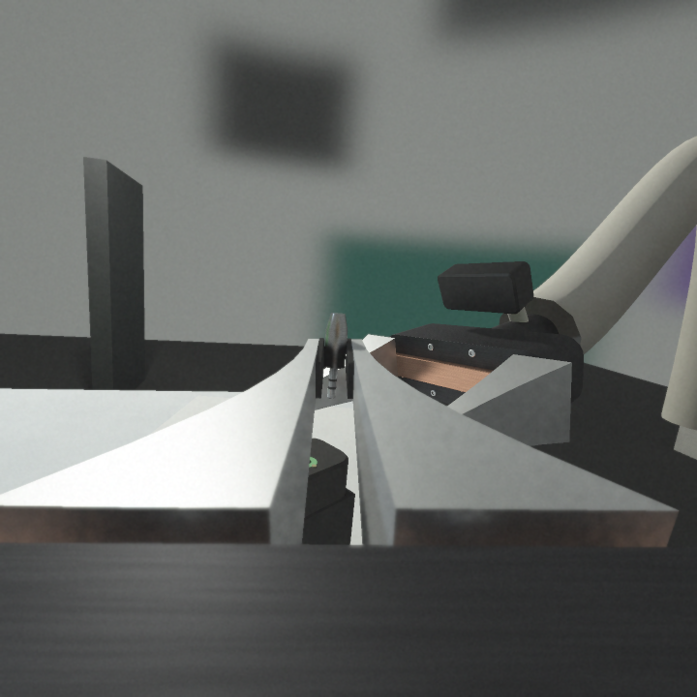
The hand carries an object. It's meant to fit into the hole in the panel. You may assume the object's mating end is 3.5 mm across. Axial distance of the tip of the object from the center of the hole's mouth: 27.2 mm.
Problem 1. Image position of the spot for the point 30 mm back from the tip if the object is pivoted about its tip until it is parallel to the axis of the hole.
(336, 329)
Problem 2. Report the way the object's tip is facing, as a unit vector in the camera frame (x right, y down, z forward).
[-0.09, 0.99, 0.15]
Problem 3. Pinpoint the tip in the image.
(331, 397)
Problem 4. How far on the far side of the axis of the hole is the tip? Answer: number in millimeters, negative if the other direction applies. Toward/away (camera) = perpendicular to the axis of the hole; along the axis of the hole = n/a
6
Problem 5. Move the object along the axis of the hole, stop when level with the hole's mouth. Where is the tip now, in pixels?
(326, 456)
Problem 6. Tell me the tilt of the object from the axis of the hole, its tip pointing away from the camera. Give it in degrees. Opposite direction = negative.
-2
